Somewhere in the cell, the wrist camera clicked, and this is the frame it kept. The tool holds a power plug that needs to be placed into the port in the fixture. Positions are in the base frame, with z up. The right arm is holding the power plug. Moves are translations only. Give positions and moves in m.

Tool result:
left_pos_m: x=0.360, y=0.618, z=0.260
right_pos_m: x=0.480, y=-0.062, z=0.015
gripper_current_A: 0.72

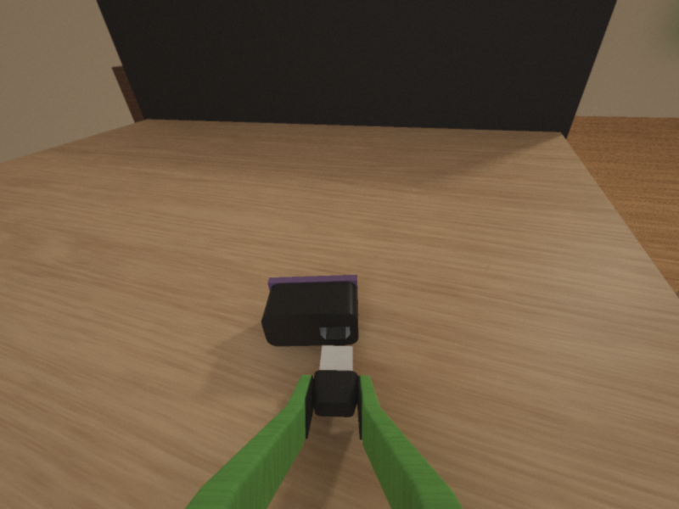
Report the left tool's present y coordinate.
0.618
